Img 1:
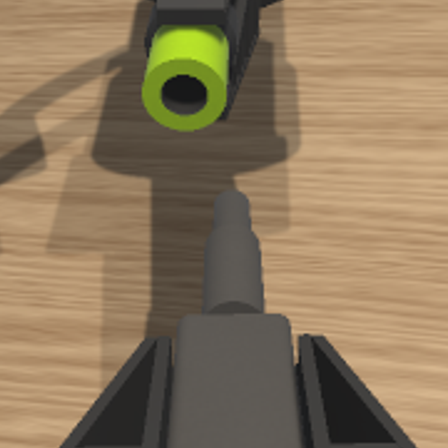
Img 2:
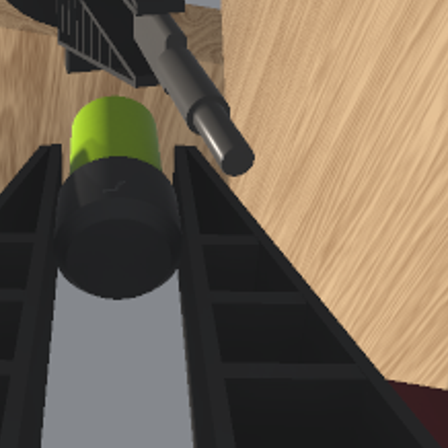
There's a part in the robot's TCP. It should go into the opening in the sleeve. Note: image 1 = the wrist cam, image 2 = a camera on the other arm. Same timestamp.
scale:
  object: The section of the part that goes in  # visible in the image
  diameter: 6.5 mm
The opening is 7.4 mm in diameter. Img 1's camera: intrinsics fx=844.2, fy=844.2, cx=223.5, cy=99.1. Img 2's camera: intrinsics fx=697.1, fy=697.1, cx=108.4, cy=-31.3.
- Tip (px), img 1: [231, 205]
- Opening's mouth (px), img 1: [184, 95]
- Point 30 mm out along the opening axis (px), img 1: [169, 208]
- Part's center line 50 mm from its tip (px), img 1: [235, 393]
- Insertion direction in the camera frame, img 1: [0.03, -0.52, 0.85]
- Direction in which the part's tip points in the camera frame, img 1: [0.00, -0.35, 0.94]
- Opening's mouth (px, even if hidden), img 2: [114, 132]
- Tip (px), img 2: [238, 161]
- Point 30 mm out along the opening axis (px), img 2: [111, 47]
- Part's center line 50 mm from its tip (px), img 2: [159, 39]
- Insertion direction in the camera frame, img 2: [0.01, 0.37, -0.93]
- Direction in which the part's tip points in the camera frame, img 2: [0.21, 0.33, -0.92]
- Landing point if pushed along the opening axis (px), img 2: [240, 169]
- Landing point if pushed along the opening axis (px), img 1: [232, 197]
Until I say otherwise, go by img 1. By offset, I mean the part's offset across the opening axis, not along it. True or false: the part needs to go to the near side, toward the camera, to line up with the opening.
True
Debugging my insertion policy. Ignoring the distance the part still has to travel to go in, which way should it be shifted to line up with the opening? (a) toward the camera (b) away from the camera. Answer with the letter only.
a
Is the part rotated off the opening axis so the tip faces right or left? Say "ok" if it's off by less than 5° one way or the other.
ok
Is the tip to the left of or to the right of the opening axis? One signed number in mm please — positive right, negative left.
9.7
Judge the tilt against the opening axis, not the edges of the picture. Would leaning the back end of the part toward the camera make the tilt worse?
Yes
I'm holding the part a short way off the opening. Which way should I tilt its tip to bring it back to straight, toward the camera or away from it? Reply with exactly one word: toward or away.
toward
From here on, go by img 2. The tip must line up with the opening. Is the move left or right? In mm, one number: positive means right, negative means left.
-20.0
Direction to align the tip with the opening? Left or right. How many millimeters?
Left, 20.0 mm
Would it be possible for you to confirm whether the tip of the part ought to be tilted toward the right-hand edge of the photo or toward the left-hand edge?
It ought to be tilted toward the left-hand edge.
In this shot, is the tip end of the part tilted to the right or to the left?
It's tilted to the right.
